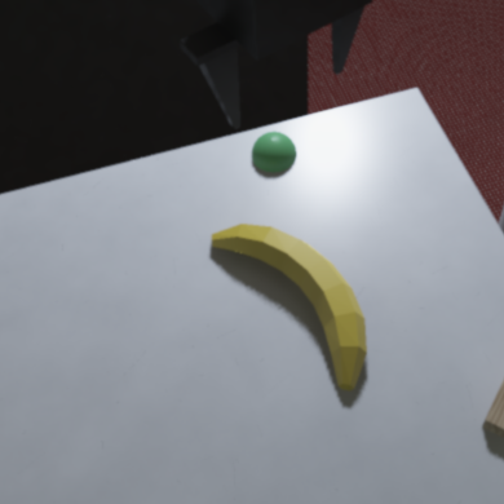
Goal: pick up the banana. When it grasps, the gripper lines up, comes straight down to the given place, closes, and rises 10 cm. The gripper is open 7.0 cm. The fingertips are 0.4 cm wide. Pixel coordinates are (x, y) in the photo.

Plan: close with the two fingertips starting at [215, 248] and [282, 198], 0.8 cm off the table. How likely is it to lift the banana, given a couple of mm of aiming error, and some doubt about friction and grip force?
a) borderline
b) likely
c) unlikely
a
